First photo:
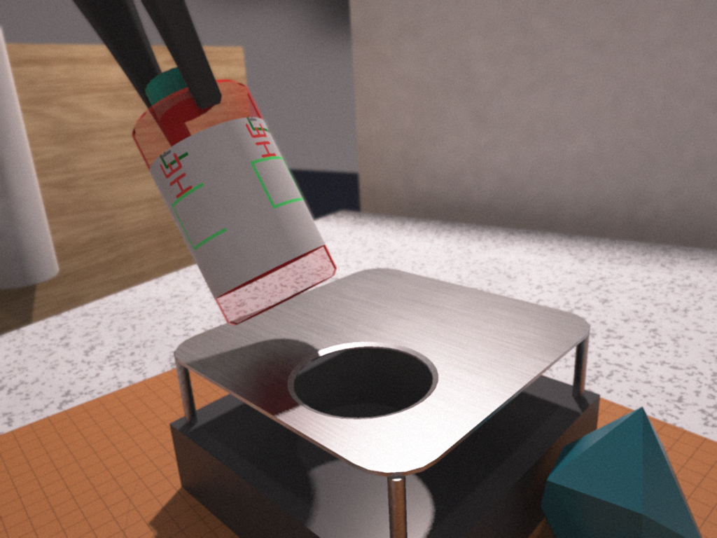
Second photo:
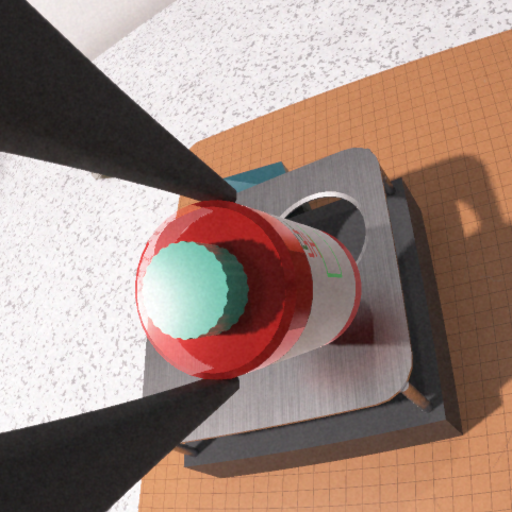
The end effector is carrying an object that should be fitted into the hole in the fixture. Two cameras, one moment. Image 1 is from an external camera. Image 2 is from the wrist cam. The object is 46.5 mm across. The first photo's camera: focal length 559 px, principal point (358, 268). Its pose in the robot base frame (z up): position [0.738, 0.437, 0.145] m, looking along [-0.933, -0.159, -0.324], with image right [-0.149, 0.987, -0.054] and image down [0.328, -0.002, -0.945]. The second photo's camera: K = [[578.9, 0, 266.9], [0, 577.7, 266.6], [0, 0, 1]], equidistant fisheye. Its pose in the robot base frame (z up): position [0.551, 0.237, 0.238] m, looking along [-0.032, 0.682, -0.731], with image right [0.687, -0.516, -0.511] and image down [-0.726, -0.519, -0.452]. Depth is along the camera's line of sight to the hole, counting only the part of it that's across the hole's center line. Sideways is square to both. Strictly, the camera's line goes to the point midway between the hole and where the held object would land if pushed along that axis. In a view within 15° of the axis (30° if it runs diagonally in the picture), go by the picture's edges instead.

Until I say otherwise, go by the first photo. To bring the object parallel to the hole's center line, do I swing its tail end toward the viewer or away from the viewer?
toward
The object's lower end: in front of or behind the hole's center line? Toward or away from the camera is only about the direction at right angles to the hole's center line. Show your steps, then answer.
The first photo: lower end at (285, 299), hole at (362, 375)
The second photo: lower end at (302, 288), hole at (313, 241)
Let g be the gap along the axis, d the offset away from the first photo's camera, and s the offset to the right in the first photo
s ≈ -26.2 mm
In the first photo it looks 30.2 mm out along the axis: 0.87 g + 0.49 d + 0.04 s = 30.2
In the second photo it looks -15.2 mm across the axis (right is positive): -0.95 d - 0.32 s = -15.2
Solving: g = 21.9 mm, d = 24.8 mm
=> behind
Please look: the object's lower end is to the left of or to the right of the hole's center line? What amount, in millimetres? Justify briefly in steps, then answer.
Lower end at (285, 299), hole at (362, 375)
Gap along the axis ≈ 21.6 mm
Pushed straight in, it lands at (290, 350)
Its miss has a component of 69.9 px to the left
Scale that way ≈ 2.67 px/mm
Offset = 69.9 / 2.67 = 26.2 mm
=> 26.2 mm left
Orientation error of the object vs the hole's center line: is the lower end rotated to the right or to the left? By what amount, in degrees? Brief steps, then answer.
Lower end at (285, 299)
50 mm back along its center line: (225, 182)
If it were straight, that would be at (271, 168)
The difference has a component of 51.4 px to the left
At about 2.76 px/mm, that's 51.4 / 2.76 = 18.6 mm
Its tail end leans asin(18.6 / 50) = 22° that way, so its lower end points to the right
=> 22° right
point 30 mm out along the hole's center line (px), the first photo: (358, 297)
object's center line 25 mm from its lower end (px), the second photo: (280, 288)
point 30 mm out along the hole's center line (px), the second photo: (280, 206)
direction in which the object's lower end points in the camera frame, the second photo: [0.36, 0.03, 0.93]
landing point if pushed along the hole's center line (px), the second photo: (327, 310)
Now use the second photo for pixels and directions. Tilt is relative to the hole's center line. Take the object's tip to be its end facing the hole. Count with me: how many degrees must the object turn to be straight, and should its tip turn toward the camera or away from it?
27 degrees, toward the camera.
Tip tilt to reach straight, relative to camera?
27° toward the camera.
